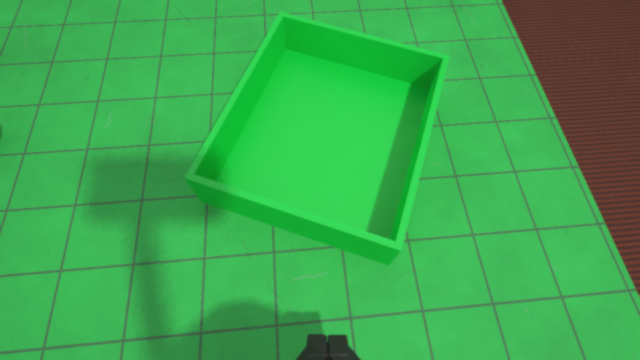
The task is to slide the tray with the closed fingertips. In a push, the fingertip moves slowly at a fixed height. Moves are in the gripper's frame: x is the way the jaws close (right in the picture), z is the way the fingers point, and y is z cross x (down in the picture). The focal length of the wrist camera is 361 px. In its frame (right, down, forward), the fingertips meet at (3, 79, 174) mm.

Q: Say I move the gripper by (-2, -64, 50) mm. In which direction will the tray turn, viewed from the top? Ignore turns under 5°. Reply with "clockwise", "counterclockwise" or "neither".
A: neither

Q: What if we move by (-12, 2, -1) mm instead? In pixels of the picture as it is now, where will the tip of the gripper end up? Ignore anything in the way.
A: (301, 349)
